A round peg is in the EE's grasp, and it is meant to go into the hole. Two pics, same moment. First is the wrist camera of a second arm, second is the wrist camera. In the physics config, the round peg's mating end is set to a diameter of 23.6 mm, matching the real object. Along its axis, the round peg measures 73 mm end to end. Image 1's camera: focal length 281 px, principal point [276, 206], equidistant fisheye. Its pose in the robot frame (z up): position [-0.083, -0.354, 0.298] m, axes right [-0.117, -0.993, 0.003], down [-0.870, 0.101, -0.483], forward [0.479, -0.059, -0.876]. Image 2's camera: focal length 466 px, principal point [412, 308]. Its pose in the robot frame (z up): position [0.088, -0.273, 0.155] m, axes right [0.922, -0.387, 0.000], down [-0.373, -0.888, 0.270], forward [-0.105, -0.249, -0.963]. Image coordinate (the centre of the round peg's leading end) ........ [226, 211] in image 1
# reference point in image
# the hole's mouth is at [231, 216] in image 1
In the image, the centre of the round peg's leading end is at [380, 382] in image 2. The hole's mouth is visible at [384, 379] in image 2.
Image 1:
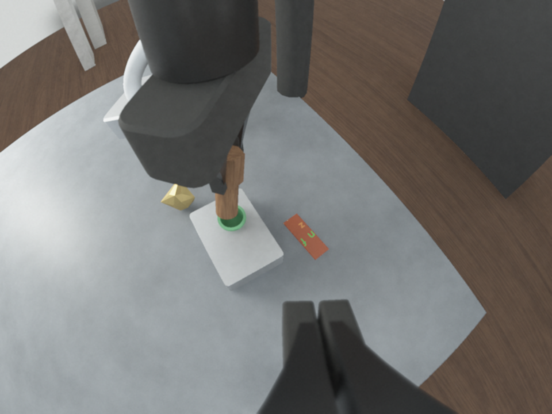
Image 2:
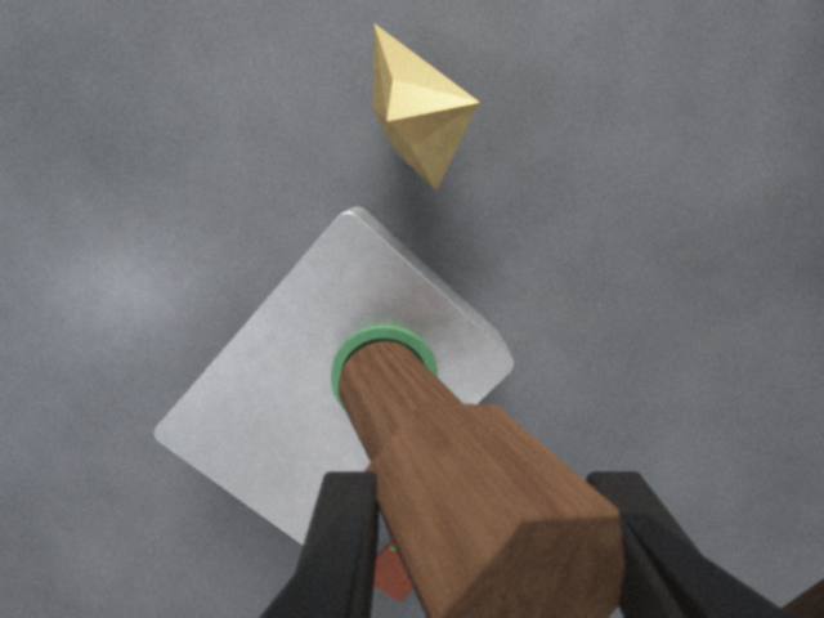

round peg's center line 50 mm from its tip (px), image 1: [226, 172]
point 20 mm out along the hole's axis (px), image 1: [228, 207]
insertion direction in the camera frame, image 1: [0.00, 0.48, 0.88]
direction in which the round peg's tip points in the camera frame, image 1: [-0.11, 0.75, 0.65]
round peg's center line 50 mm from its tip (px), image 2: [465, 499]
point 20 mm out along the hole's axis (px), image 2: [379, 411]
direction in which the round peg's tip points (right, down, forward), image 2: [-0.36, -0.27, 0.90]
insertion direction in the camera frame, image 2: [0.00, -0.27, 0.96]
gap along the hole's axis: 10.6 mm
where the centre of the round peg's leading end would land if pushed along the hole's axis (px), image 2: [383, 367]
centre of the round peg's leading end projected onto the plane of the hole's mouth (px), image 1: [228, 216]
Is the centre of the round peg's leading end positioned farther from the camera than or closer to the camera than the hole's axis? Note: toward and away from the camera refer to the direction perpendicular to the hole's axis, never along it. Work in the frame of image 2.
closer
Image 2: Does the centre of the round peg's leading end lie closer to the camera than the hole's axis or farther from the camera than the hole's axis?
closer
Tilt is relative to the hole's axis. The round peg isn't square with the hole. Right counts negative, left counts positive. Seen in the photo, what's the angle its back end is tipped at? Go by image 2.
-21°
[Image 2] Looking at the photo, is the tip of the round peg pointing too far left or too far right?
It's pointing too far left.
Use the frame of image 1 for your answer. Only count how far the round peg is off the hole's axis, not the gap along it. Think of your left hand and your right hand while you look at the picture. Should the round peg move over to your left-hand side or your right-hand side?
It should move over to the right-hand side.
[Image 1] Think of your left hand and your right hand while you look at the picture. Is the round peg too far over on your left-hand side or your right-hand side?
It's too far over on the left-hand side.
